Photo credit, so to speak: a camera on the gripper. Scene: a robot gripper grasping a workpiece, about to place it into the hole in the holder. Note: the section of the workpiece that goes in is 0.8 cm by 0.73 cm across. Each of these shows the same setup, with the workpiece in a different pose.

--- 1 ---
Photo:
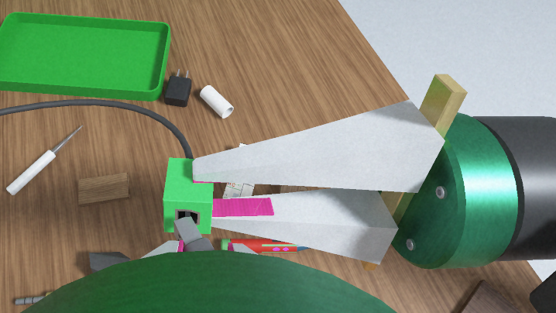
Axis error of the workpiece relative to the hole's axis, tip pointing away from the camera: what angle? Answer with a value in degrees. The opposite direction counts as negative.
0
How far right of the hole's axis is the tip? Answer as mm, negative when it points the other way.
-1.9
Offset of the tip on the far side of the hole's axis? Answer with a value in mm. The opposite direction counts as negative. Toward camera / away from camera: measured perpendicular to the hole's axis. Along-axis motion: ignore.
-4.1
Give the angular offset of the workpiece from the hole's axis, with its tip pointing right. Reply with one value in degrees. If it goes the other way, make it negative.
-27

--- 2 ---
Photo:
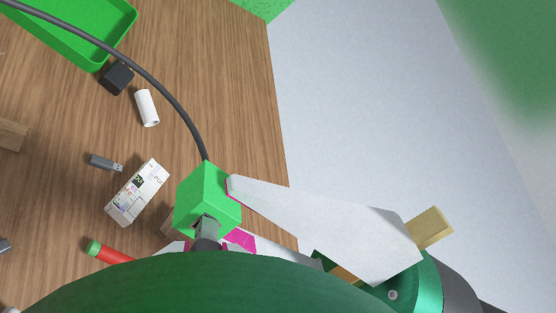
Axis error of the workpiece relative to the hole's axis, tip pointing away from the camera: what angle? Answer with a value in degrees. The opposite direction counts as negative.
+1
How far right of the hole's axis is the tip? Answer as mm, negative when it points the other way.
+0.4
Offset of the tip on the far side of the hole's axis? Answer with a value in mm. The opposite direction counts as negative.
-1.8
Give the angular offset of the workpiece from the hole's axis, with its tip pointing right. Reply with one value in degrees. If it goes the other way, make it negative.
+2

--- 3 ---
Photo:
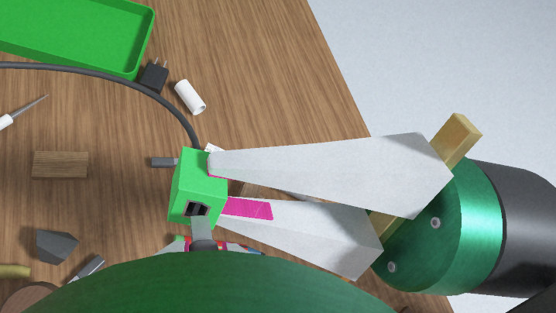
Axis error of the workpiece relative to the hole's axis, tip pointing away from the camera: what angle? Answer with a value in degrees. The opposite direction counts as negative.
-2
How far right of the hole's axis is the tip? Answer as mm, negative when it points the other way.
+1.4
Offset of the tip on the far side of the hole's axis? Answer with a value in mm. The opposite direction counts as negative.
+1.5
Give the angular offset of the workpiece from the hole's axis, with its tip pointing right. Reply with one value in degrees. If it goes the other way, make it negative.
-8

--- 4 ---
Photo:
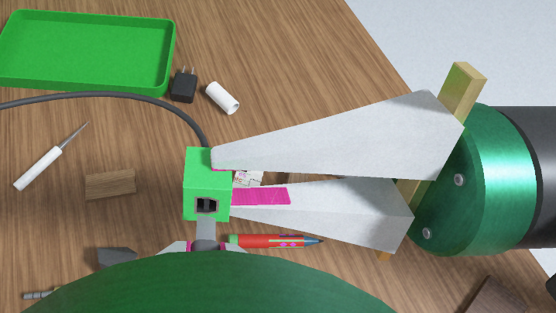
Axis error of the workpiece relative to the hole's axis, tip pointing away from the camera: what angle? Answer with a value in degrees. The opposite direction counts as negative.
0
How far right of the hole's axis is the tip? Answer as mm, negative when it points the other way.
0.0
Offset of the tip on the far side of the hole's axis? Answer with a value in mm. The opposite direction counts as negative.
0.0
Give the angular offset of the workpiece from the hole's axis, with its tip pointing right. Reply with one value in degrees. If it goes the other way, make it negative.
0

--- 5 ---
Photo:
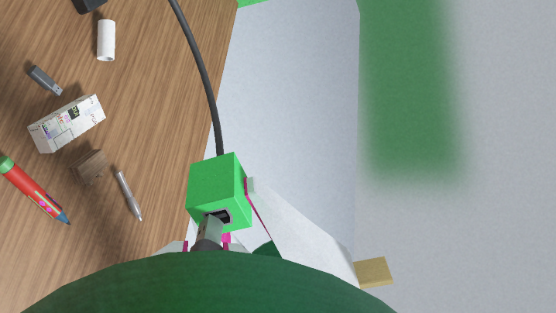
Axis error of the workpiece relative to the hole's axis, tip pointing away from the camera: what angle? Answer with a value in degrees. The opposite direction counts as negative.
-1
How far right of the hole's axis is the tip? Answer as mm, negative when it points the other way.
-2.6
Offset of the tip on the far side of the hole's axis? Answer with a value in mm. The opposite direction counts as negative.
+1.8
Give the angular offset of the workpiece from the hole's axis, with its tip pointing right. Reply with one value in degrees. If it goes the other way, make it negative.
+7
